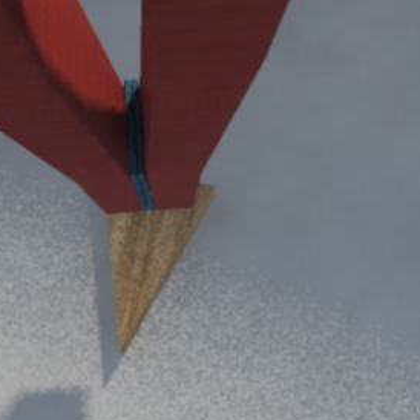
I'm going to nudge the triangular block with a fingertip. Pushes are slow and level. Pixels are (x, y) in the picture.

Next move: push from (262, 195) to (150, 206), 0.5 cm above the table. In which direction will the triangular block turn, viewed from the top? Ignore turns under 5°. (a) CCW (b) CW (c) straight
a
